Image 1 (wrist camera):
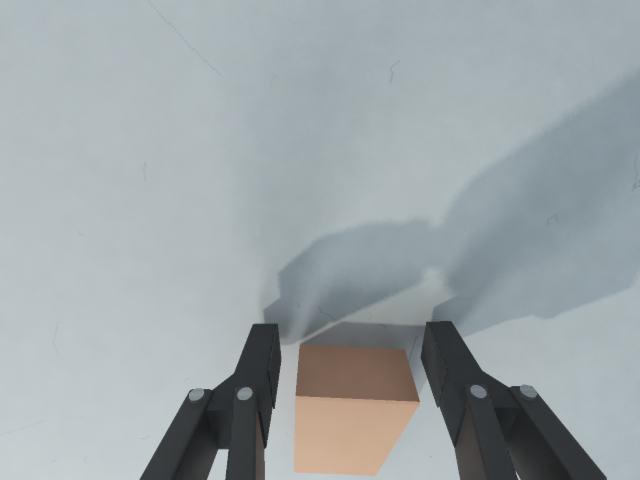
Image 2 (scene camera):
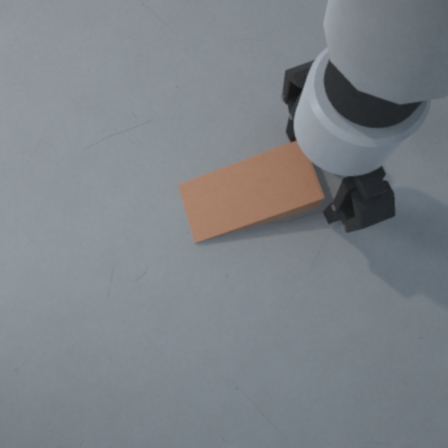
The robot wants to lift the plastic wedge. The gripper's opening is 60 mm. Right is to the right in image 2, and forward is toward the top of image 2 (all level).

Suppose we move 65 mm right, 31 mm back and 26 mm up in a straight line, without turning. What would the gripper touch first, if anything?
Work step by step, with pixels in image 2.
Path of the gripper's tip: [318, 172] to [422, 201]
Height above the table: 6 mm to 32 mm
Nothing is in the way.
Answer: Nothing
